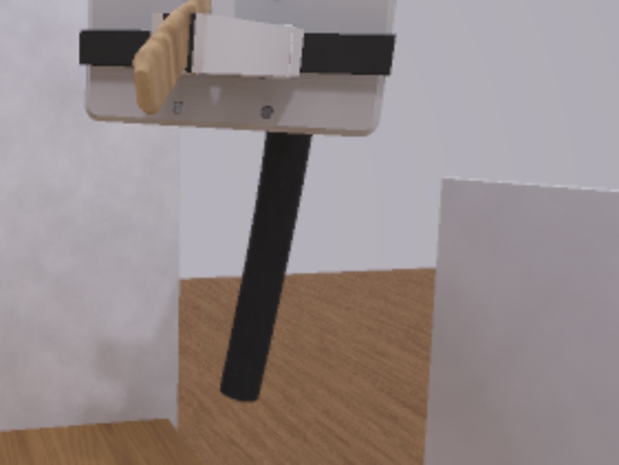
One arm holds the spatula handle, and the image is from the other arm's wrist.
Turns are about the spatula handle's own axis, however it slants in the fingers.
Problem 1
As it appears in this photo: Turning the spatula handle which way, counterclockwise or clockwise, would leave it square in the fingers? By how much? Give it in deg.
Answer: Clockwise, 5°

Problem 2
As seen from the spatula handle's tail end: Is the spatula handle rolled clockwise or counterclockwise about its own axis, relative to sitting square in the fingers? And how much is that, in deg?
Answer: Clockwise, 5°

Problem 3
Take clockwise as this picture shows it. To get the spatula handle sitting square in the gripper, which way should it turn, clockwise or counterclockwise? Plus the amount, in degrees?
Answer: Clockwise, 5°

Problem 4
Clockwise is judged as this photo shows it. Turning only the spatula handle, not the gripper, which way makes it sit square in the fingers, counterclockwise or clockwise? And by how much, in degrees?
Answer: Clockwise, 5°
